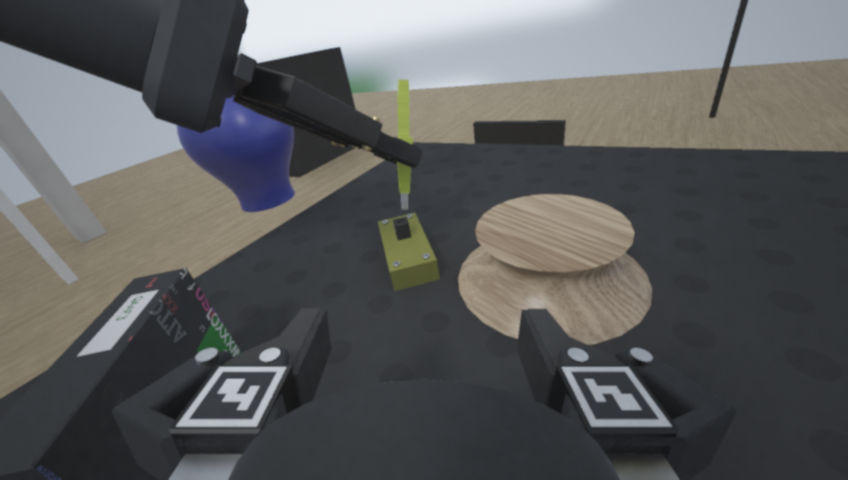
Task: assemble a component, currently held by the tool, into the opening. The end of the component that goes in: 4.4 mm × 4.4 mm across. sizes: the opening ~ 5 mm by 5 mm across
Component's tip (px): (404, 208)
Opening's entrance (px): (400, 221)
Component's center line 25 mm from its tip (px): (404, 172)
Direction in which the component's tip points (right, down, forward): [0.00, 0.95, 0.31]
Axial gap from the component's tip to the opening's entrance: 8.3 mm
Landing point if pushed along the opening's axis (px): (406, 219)
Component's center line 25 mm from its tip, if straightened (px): (397, 175)
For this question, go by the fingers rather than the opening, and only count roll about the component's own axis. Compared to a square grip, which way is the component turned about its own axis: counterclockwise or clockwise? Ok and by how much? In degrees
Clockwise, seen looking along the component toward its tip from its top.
Unclear from this view: somewhere between 42° clockwise and 32° counterclockwise. A closer look or another angle would help.
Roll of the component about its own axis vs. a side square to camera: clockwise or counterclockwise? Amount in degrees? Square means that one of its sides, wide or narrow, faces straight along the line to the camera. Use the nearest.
Hard to tell from this view: somewhere between 7° clockwise and 66° counterclockwise. A closer look or another angle would help.
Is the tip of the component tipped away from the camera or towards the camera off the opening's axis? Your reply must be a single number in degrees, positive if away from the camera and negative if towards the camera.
-13
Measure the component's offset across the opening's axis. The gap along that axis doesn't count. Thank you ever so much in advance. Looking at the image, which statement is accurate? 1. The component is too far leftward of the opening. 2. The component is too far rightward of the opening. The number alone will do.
2
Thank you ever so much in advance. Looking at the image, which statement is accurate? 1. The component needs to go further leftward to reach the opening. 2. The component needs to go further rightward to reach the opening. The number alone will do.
1
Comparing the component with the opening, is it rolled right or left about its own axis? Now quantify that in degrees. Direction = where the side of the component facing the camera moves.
Can't tell exactly from this view: somewhere between 47° left and 26° right. I'd look again from closer, or from another side.
